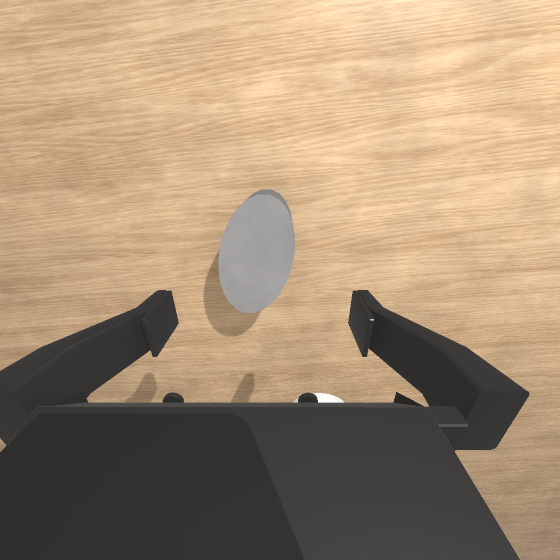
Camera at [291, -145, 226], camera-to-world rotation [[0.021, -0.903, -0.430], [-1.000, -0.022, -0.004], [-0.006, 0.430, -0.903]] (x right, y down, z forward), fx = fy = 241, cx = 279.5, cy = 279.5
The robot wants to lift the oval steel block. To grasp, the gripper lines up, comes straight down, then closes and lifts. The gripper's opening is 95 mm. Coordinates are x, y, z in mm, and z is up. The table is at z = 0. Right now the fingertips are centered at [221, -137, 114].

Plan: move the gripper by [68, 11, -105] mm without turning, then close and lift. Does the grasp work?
No.
